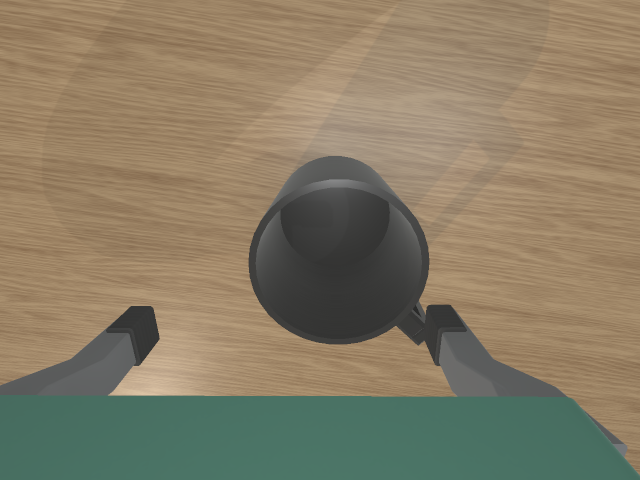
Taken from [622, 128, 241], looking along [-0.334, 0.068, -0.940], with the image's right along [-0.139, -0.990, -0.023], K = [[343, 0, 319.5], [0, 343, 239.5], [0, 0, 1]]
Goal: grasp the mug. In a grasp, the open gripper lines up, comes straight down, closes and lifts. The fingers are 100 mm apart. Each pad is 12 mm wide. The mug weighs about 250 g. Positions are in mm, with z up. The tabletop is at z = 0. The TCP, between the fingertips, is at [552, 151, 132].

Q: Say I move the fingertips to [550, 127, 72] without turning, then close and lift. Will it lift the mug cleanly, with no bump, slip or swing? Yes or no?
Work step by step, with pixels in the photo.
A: Open fingertips: [253, 259] and [441, 257]
Their height above the table: 72 mm
Way in: clear.
The fingers overlap it by 21 mm from their tips.
Width at the pads: 84 mm
Once gripped, the pads press on it head-on.
Weight: about 250 g
Center of mass: [342, 239], 3 mm horizontally from the middle of where it's gripped
The pads can hold that.
Answer: Yes
